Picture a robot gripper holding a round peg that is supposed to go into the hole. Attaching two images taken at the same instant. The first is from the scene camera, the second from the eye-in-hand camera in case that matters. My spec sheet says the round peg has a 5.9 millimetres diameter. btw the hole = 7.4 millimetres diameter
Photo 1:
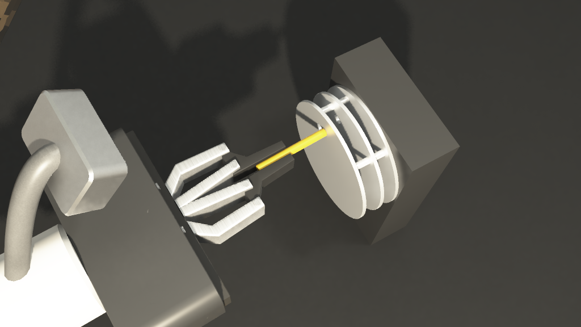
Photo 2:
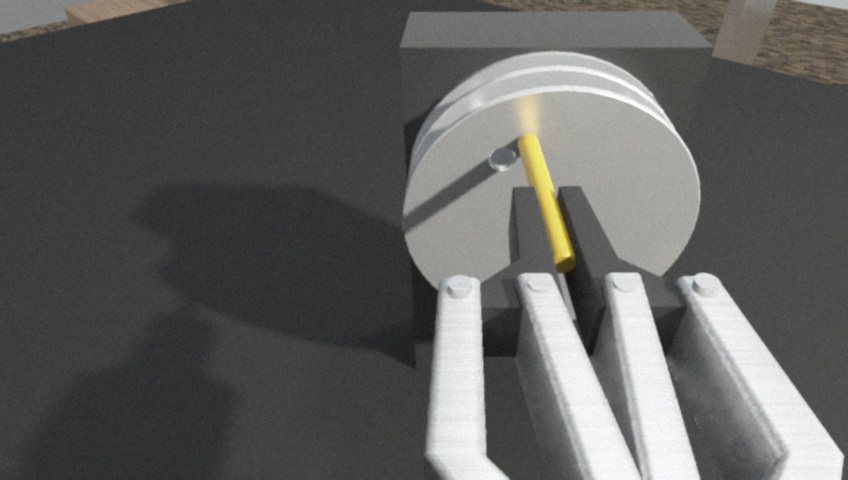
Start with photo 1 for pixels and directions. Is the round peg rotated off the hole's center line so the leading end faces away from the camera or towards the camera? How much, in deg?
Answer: 1° away

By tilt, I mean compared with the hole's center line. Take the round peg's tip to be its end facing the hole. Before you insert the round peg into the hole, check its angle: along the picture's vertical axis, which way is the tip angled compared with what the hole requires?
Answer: Up

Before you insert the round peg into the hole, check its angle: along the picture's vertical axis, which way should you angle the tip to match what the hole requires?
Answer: Down

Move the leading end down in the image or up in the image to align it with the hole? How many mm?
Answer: 4 mm up

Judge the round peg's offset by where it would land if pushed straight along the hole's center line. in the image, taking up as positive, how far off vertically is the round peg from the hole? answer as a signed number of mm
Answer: -4 mm

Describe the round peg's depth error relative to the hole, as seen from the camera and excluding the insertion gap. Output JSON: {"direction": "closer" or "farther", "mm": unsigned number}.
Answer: {"direction": "closer", "mm": 8}

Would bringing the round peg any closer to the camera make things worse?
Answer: Yes

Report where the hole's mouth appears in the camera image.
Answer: [319, 127]

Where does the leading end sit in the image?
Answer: [324, 131]

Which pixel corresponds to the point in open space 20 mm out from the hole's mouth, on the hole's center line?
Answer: [295, 139]

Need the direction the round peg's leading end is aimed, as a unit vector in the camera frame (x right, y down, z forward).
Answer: [0.84, -0.47, 0.25]

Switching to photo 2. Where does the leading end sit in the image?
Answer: [527, 141]

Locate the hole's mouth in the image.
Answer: [502, 159]

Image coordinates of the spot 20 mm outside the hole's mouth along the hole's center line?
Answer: [505, 196]

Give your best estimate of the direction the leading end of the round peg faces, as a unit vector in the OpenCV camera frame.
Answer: [0.01, -0.63, 0.78]

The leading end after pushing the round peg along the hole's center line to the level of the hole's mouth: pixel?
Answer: [527, 141]

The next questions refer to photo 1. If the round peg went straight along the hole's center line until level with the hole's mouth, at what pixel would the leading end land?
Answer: [325, 131]
